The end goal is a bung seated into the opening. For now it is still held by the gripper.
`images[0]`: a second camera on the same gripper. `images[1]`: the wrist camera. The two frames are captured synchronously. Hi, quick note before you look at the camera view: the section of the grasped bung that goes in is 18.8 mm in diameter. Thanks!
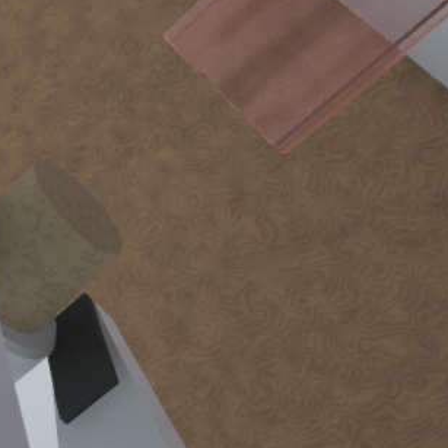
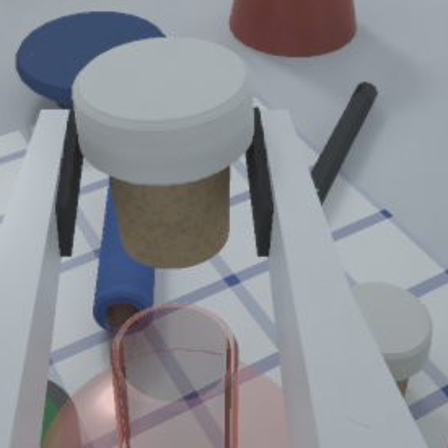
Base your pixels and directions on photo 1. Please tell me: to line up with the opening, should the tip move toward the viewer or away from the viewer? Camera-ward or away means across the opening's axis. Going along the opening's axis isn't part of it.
Toward

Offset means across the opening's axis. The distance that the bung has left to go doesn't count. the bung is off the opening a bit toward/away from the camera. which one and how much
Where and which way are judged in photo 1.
away, 1.4 mm

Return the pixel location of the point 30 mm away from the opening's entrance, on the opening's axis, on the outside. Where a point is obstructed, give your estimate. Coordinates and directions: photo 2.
(169, 218)

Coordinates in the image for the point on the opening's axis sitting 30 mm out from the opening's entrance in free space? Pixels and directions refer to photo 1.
(61, 235)

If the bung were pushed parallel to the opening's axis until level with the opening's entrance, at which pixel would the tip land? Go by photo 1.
(213, 85)

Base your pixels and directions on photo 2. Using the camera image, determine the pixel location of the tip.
(174, 231)

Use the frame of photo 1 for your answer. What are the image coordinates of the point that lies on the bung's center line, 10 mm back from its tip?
(32, 248)

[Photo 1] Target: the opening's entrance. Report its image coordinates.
(221, 93)

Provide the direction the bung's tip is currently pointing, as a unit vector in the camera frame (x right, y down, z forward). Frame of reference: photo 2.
[0.07, 0.90, 0.42]

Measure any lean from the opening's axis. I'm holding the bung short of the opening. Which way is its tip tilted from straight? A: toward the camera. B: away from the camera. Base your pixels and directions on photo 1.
A

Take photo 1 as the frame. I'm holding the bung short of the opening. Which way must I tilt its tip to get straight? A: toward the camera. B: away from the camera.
B

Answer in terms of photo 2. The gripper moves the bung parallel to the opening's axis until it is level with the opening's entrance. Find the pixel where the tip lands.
(178, 342)

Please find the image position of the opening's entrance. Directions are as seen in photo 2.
(174, 351)

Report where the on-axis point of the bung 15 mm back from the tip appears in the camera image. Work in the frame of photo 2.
(168, 152)

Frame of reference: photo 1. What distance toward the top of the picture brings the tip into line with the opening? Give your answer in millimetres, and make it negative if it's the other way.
-1.5

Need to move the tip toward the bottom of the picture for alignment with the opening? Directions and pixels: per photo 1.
Yes

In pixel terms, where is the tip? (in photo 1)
(78, 206)

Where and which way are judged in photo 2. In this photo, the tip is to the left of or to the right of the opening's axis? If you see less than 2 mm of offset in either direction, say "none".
none
